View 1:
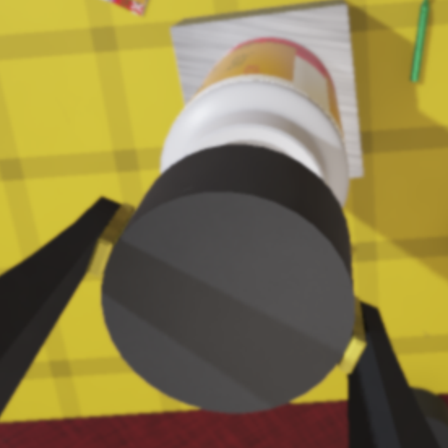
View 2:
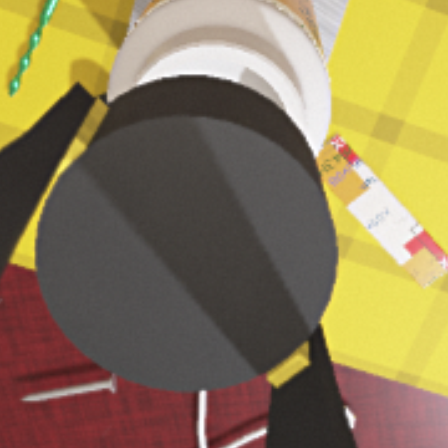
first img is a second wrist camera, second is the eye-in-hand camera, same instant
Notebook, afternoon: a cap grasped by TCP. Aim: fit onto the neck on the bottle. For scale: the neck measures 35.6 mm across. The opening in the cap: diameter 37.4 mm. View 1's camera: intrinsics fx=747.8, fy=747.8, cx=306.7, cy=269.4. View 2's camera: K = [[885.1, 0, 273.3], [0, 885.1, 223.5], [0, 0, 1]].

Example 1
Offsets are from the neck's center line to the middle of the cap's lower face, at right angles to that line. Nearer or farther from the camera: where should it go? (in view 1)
farther

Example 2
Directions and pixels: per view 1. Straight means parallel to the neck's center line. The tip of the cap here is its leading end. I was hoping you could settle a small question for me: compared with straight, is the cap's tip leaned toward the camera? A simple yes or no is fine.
Yes
